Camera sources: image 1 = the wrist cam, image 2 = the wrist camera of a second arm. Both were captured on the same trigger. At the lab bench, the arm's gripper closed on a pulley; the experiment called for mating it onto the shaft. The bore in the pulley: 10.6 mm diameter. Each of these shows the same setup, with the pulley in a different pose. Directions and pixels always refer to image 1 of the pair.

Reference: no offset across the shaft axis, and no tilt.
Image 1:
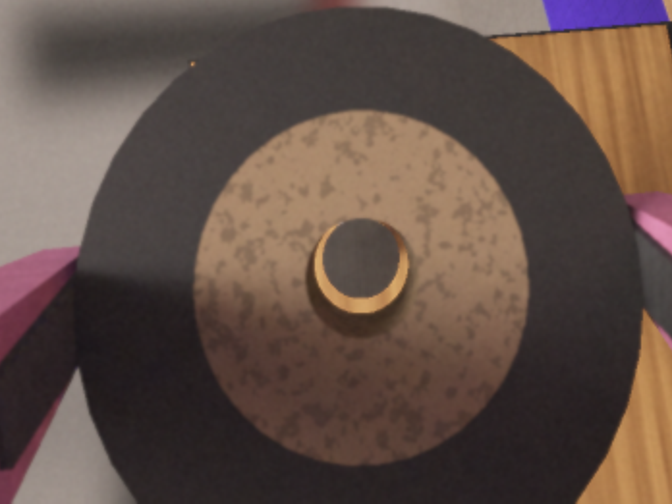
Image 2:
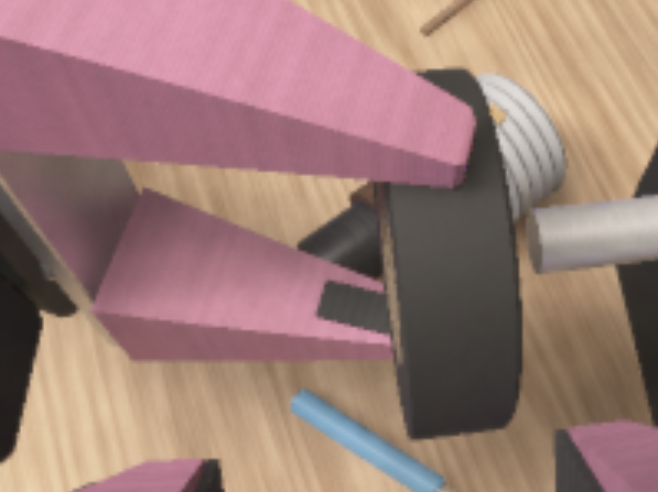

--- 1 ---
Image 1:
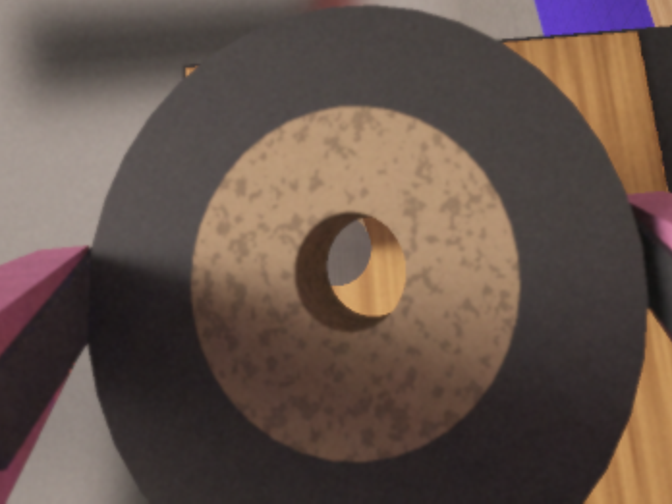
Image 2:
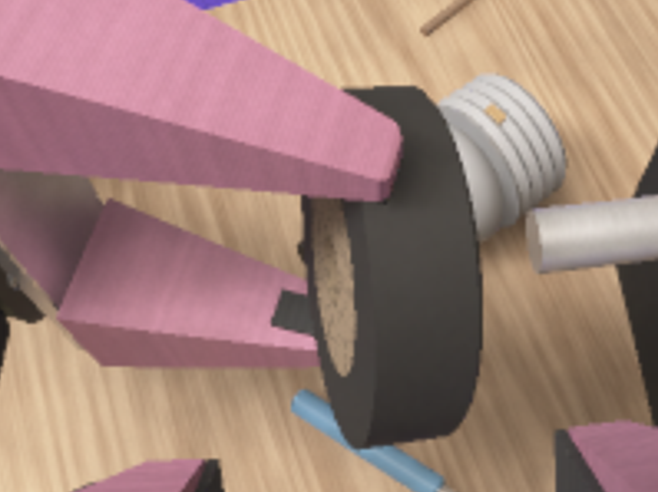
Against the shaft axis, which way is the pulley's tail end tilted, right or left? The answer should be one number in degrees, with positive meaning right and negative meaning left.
-10.6
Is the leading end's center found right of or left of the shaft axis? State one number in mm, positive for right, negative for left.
4.7

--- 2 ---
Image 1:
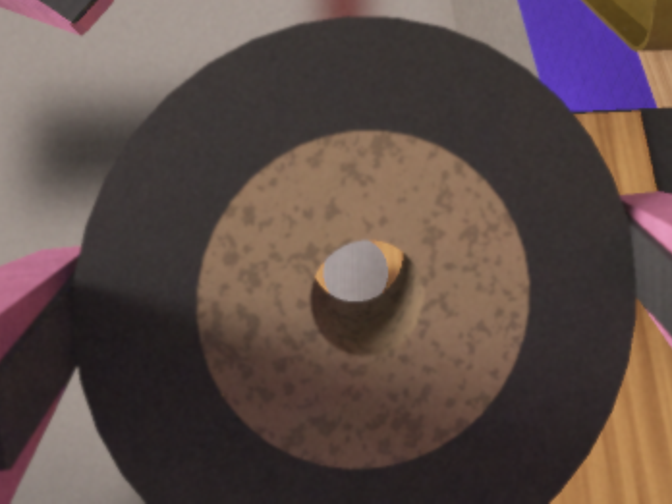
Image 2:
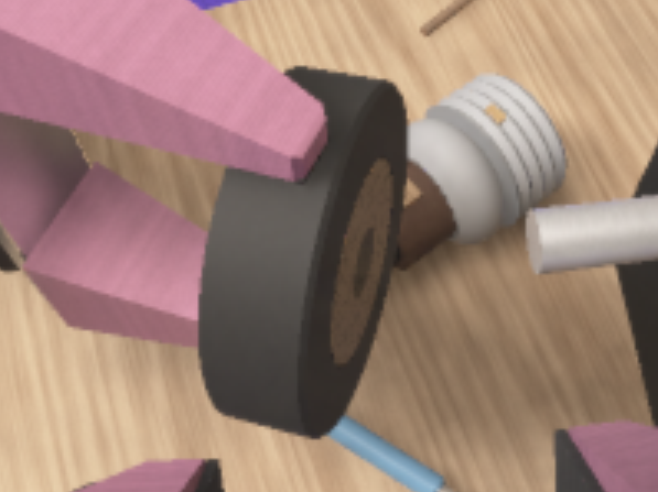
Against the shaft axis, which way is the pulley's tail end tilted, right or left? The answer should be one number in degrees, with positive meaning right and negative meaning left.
4.7
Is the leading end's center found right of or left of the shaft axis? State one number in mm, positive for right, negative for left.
0.3
